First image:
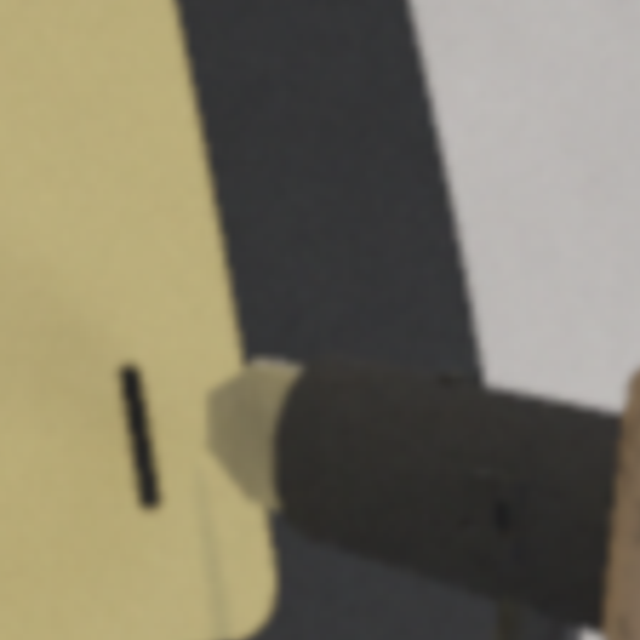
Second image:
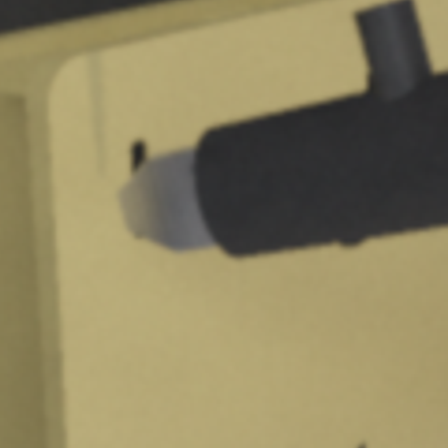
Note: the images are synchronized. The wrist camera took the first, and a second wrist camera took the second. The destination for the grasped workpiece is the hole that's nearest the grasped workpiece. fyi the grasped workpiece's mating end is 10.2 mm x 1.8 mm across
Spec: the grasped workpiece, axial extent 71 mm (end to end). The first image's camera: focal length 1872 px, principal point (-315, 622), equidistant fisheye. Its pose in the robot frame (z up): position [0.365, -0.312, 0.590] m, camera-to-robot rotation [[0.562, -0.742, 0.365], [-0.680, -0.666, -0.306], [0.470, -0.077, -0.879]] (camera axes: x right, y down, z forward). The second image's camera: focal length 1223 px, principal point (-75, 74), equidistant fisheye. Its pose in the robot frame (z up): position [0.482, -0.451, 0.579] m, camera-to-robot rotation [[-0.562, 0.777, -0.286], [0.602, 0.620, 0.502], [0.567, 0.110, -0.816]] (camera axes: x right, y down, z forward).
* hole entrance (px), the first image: (140, 437)
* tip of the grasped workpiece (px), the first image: (209, 419)
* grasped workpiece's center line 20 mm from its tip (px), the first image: (391, 465)
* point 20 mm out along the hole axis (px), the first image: (342, 390)
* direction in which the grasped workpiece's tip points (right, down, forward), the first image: [-0.36, -0.24, 0.90]
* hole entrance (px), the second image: (140, 189)
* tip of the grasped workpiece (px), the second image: (123, 211)
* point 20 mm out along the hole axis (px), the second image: (287, 227)
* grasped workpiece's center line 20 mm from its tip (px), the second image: (285, 181)
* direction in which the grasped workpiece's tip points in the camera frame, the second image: [-0.63, 0.21, 0.75]
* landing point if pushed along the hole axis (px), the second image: (106, 206)
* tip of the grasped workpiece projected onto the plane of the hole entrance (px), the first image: (185, 424)
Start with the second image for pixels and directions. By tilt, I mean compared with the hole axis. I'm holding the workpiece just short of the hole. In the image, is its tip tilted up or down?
Down
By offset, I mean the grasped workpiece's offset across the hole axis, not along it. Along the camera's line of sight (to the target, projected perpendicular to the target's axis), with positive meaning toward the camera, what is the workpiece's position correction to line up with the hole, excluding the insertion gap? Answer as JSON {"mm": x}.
{"mm": -4.1}
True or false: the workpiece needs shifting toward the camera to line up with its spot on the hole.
False
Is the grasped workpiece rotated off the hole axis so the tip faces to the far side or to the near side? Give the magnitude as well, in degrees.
near side, 0.2 degrees
